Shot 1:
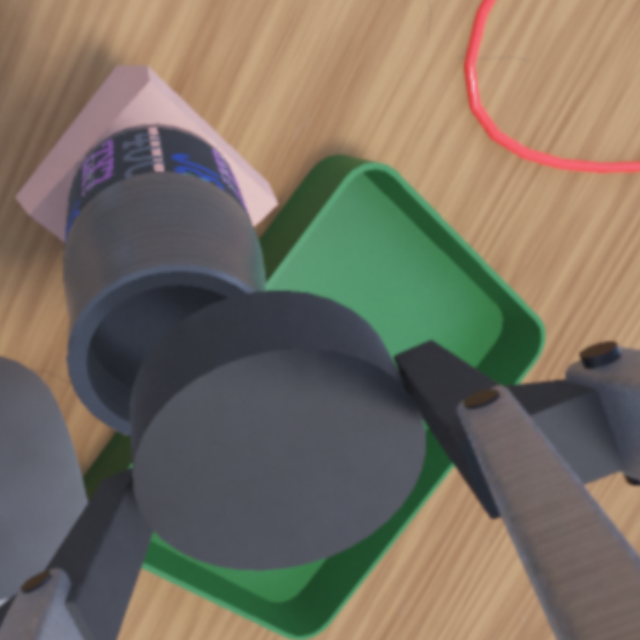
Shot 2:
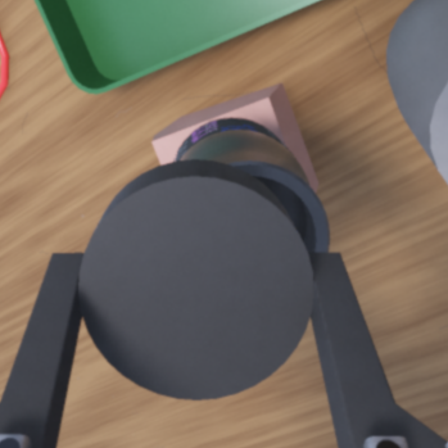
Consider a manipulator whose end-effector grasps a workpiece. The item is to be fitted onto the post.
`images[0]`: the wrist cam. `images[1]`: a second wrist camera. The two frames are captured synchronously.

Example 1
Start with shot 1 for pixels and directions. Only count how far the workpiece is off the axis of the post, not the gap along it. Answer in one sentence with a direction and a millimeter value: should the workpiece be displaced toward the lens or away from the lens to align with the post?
It should be displaced 1.5 mm away from the lens.
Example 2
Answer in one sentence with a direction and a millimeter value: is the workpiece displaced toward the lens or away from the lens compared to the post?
It is displaced 1.5 mm toward the lens.
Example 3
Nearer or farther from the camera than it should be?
nearer
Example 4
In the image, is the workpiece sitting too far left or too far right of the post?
Right
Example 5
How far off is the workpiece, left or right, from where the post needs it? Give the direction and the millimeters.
16.6 mm right
